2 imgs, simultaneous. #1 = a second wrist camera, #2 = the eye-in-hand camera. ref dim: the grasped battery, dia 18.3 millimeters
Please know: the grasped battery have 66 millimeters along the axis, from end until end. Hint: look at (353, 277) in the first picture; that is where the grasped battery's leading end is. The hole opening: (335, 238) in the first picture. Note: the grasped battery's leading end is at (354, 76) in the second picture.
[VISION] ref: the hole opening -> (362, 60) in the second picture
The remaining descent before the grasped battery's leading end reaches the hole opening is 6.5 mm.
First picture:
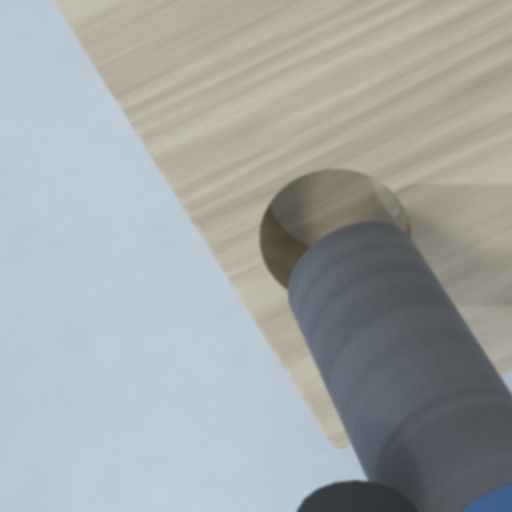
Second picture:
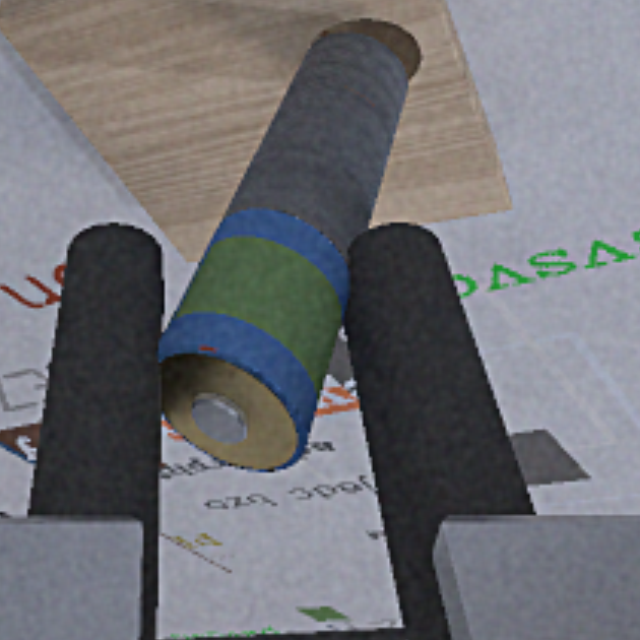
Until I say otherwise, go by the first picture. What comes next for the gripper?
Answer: Tilt the grasped battery's back end 19 degrees left and 11 degrees toward the camera, pivoting on its tip. Move the grasped battery 2 mm left and 2 mm toward the camera. Then guide it straight in.
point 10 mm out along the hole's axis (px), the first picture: (335, 273)
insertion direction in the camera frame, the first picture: [-0.09, -0.33, 0.94]
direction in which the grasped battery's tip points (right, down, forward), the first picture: [-0.40, -0.48, 0.78]
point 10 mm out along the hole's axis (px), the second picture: (367, 102)
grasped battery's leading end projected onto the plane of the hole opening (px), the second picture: (351, 49)
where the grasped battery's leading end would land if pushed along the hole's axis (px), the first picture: (353, 254)

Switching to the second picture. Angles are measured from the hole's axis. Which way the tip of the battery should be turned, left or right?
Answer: It should be turned to the left.

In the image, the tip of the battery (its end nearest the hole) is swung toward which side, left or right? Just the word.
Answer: right
